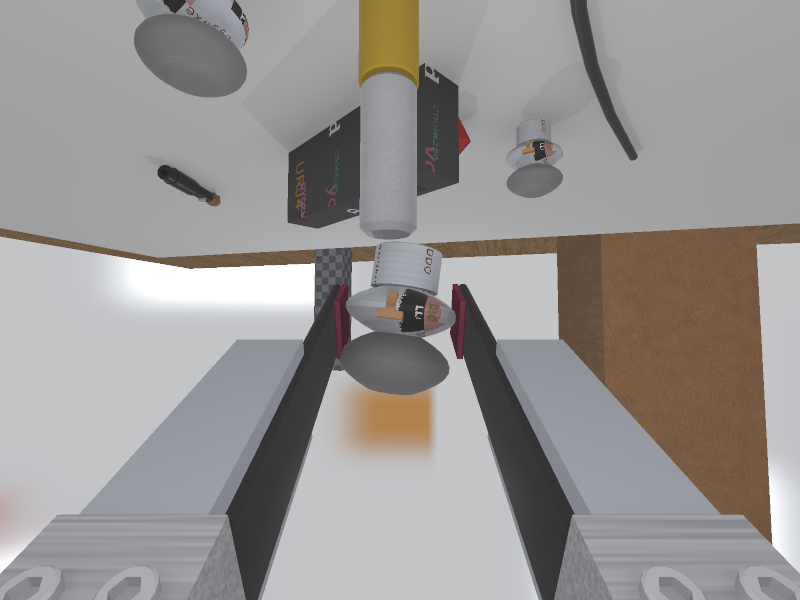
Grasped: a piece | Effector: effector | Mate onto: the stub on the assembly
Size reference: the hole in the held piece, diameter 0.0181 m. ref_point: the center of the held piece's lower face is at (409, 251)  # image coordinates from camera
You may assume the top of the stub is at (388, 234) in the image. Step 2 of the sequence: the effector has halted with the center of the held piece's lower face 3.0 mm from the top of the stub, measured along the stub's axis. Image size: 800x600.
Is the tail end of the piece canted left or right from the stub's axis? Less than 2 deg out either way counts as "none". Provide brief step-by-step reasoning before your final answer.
Leading end at (409, 251)
30 mm back along its center line: (396, 345)
If it were straight, that would be at (409, 346)
The difference has a component of 12.9 px left
At about 3.22 px/mm, that's 12.9 / 3.22 = 4.0 mm
Its tail end leans asin(4.0 / 30) = 8° that way, so its leading end points right
=> left
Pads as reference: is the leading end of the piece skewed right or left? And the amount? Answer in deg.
right, 8 deg
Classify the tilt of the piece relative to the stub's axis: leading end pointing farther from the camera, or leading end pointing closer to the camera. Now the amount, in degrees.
farther, 3 deg
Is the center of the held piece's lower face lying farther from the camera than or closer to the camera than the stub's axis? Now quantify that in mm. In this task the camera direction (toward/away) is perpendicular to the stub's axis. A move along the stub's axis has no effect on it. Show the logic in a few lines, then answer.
Leading end at (409, 251), stub at (388, 234)
Gap along the axis ≈ 3.0 mm
Pushed straight on, it lands at (409, 241)
Its miss has a component of 7.0 px farther from the camera
Scale that way ≈ 0.72 px/mm
Offset = 7.0 / 0.72 = 9.7 mm
=> farther, 9.7 mm
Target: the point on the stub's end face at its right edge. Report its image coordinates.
(410, 234)
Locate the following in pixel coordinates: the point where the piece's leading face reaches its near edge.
(410, 242)
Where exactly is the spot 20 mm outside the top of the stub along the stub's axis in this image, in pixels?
(387, 303)
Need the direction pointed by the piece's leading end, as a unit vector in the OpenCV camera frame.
[0.14, -0.98, 0.11]
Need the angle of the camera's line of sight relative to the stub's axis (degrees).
77 deg
